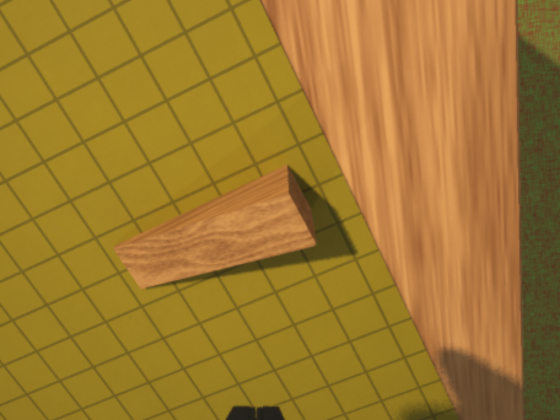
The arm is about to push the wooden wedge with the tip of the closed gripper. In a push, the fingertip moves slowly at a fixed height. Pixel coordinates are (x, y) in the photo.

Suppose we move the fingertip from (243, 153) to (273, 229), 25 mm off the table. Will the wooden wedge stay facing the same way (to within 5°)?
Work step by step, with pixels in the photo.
In the photo, it goes mostly down.
The center of mass is at (233, 227). Projected to the push's height, it's at (230, 242).
The push's line passes right of the center of mass.
Pushing down, right of the center of mass, turns it clockwise.
Answer: No.
